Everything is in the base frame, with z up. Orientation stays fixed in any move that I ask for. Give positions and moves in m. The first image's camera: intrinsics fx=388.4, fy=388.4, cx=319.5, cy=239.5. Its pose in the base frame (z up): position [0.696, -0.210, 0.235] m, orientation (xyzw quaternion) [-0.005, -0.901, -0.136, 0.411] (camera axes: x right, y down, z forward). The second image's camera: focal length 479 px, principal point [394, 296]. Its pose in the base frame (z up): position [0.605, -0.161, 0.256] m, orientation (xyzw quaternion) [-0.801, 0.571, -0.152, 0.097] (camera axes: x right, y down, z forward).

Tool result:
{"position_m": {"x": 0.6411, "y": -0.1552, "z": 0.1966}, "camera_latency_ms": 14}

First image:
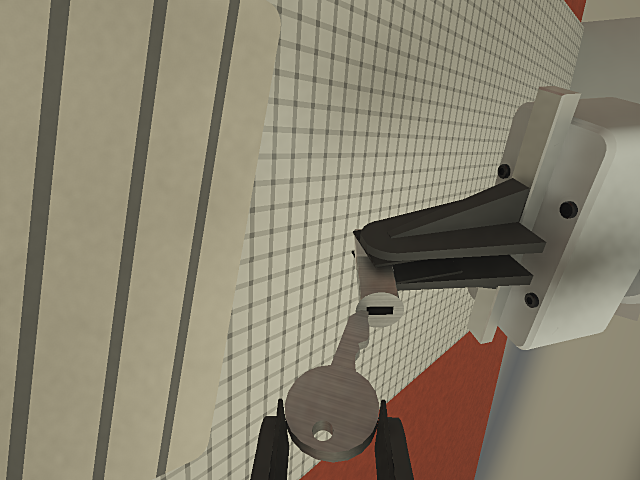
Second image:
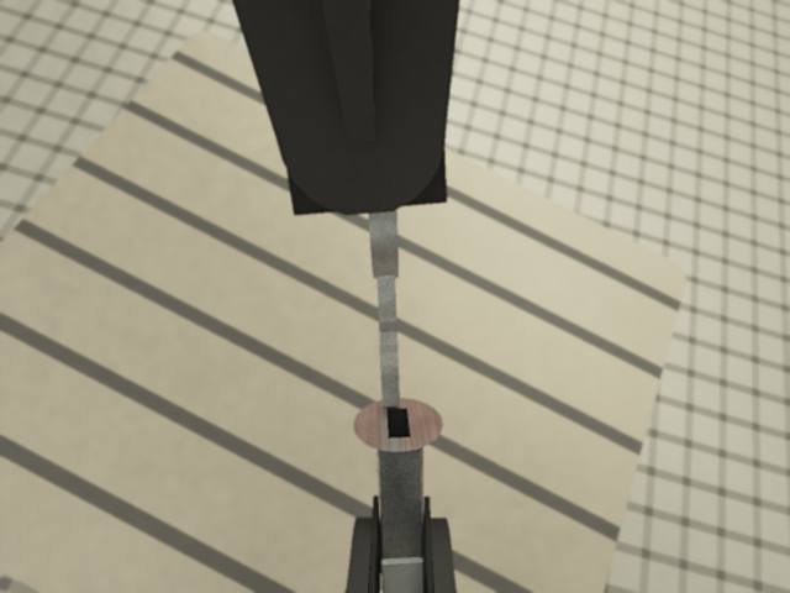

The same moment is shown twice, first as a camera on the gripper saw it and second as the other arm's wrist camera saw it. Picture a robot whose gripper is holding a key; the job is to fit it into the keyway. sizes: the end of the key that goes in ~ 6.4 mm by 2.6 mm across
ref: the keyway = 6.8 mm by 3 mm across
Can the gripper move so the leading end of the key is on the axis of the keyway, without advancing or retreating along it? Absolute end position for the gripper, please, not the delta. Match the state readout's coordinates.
{"x": 0.6389, "y": -0.1565, "z": 0.1997}
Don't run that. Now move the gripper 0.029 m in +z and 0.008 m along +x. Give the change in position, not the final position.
{"x": 0.0080, "y": 0.0000, "z": 0.0290}
